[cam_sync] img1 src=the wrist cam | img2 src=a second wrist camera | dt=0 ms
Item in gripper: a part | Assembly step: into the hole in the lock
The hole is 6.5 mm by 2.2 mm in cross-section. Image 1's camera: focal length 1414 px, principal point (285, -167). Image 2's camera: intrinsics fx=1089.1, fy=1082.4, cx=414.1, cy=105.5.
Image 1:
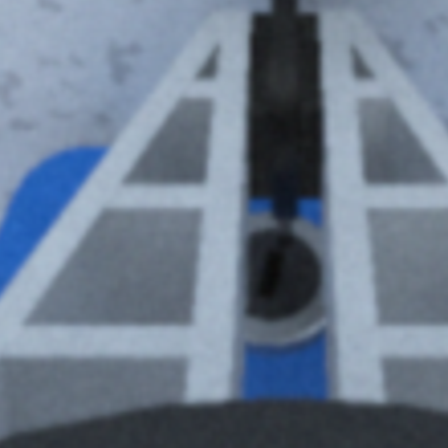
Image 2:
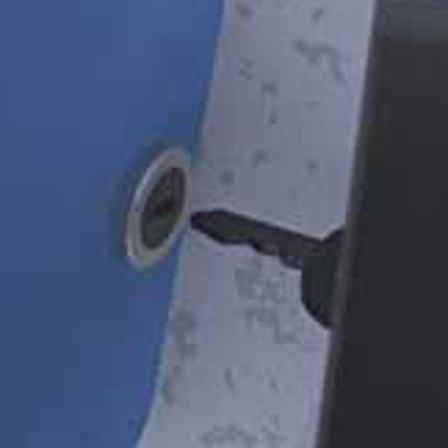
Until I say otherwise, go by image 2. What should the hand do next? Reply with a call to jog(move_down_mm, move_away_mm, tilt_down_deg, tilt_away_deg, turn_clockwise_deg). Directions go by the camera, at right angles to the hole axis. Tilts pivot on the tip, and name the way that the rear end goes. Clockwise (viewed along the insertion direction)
jog(-0.1, -2.8, 0, 0, 13)
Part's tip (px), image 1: (285, 241)
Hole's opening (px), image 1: (271, 273)
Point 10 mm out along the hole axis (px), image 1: (270, 229)
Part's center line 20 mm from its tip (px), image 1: (285, 145)
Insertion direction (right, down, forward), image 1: [0.00, 0.73, 0.68]
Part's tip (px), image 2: (193, 218)
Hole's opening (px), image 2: (163, 208)
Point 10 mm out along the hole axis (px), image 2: (227, 228)
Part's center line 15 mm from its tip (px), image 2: (289, 248)
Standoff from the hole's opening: 3.5 mm
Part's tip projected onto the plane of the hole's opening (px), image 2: (171, 211)
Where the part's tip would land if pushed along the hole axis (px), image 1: (285, 256)
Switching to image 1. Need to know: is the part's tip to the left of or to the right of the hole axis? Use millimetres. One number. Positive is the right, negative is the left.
1.7
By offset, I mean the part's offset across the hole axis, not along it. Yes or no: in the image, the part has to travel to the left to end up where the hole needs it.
Yes
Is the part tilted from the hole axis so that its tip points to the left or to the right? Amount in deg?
0°
